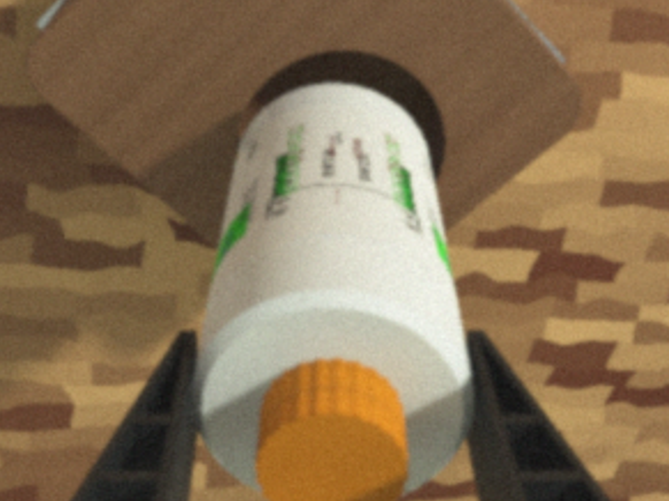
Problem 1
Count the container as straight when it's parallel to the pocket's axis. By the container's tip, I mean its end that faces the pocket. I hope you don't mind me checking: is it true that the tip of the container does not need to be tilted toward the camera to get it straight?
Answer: Yes

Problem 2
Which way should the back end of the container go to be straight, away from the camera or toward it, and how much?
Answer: Toward the camera, 2 degrees.

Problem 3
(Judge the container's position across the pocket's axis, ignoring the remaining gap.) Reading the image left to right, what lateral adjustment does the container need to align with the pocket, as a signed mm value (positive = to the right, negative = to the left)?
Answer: +3 mm

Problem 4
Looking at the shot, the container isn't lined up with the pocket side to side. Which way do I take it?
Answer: Right

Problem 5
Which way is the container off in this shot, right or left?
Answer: It's off to the left.

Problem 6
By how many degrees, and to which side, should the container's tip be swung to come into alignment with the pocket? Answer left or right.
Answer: 4 degrees, left

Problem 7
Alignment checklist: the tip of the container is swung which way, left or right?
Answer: right
